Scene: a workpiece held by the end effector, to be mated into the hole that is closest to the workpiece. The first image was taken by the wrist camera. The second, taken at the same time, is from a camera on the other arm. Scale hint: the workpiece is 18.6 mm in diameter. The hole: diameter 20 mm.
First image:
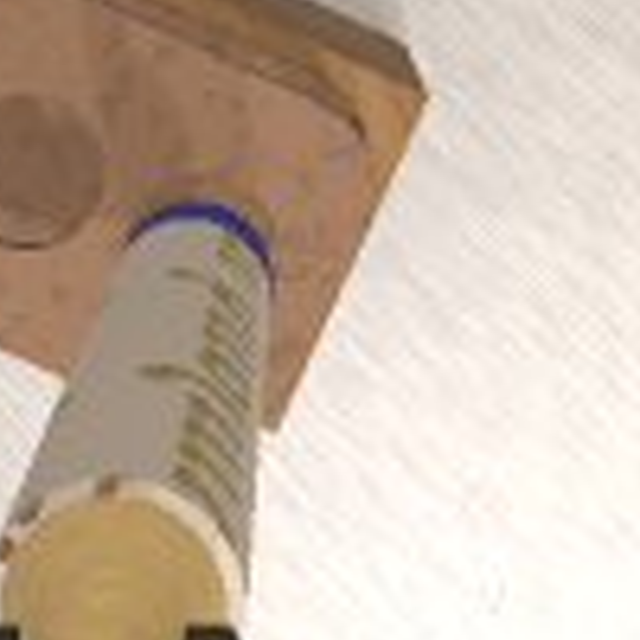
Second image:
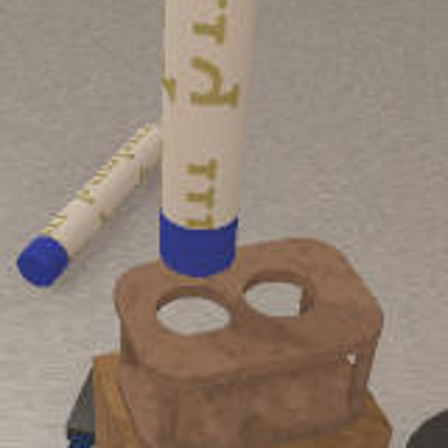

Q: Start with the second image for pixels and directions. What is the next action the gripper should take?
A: It's lined up and straight, so push it straight in.
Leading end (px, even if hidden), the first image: (195, 276)
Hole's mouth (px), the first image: (201, 250)
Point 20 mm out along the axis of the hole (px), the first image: (194, 280)
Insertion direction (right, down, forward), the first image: [0.00, 0.00, 1.00]
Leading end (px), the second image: (197, 256)
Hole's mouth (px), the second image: (194, 309)
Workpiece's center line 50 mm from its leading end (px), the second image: (207, 63)
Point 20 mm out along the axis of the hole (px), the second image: (197, 246)
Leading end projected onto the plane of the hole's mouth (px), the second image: (194, 309)
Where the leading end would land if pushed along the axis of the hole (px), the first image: (201, 250)
